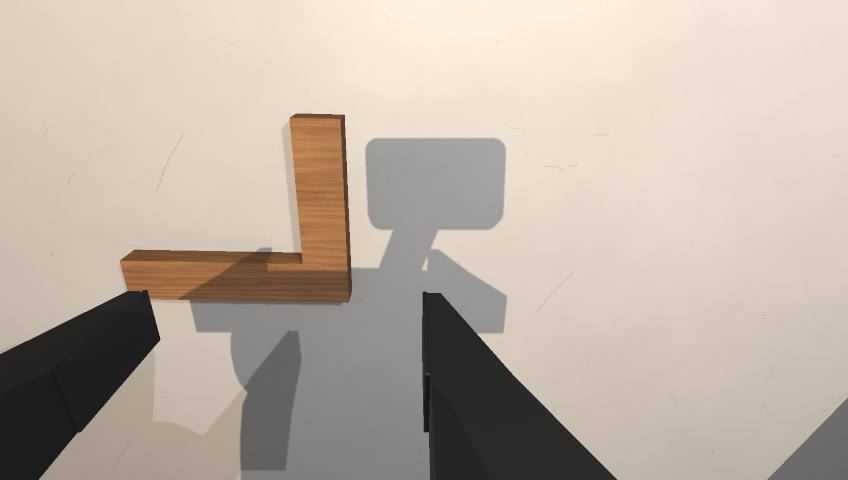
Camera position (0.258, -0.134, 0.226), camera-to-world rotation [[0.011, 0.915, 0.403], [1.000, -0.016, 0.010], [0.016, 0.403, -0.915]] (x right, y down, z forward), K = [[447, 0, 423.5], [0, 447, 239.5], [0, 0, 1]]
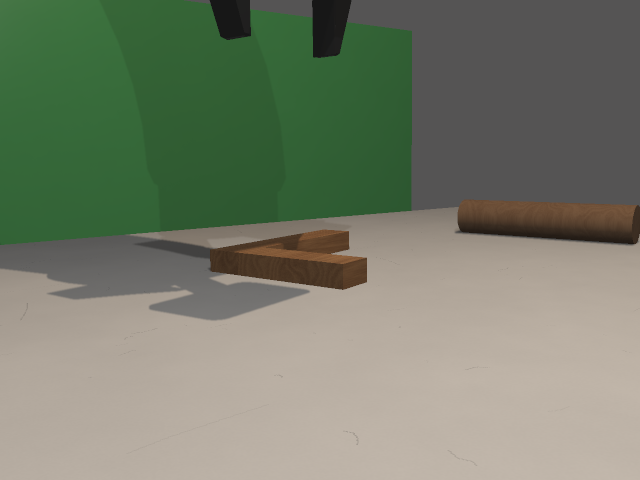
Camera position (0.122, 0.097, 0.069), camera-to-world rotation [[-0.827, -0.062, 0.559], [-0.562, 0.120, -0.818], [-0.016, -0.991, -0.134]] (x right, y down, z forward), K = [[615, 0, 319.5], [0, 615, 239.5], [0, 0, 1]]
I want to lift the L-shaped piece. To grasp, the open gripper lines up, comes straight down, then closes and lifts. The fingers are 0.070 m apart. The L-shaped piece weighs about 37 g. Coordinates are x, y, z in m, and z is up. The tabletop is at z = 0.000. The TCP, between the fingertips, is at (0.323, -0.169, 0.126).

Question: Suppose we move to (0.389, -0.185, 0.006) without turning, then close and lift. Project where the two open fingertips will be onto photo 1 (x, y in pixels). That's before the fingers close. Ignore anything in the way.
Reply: (269, 297) and (393, 298)

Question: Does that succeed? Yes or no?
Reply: No

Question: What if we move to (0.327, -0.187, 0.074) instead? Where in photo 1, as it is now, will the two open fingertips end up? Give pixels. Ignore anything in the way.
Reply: (183, 247) and (372, 248)

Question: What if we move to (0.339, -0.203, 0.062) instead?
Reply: (162, 262) and (335, 263)
